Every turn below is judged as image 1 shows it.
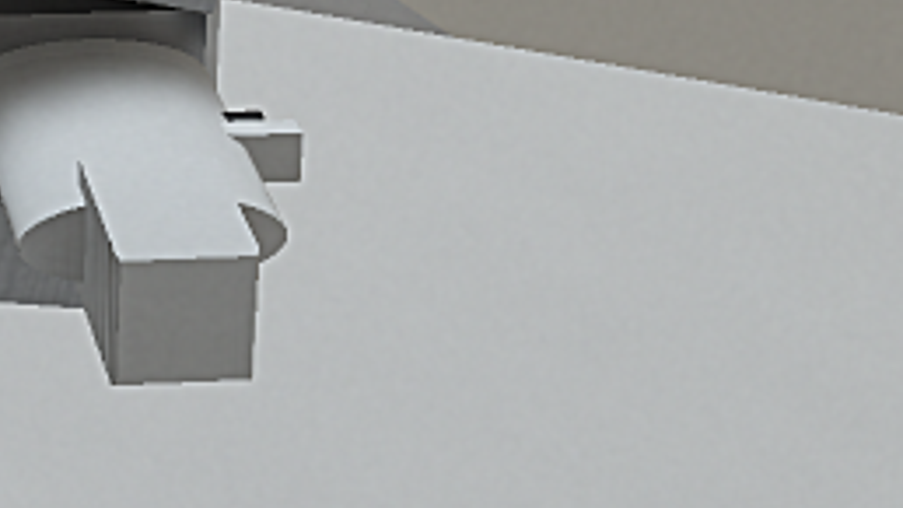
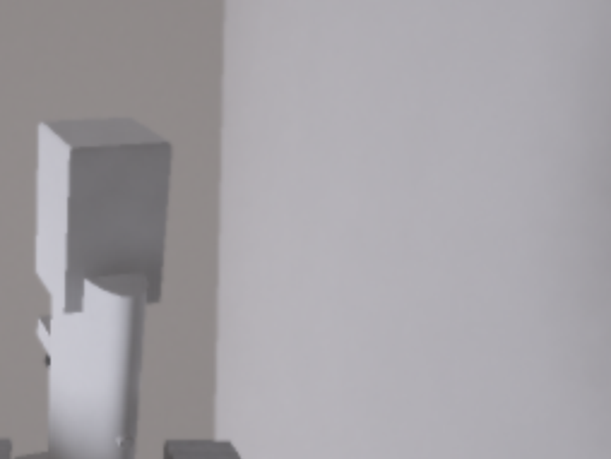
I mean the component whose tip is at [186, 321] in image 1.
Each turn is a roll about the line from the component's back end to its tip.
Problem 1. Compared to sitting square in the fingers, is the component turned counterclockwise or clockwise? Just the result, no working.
Counterclockwise
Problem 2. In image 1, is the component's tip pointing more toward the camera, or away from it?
Toward
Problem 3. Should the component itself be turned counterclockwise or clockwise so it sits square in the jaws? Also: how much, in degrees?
14.6° clockwise
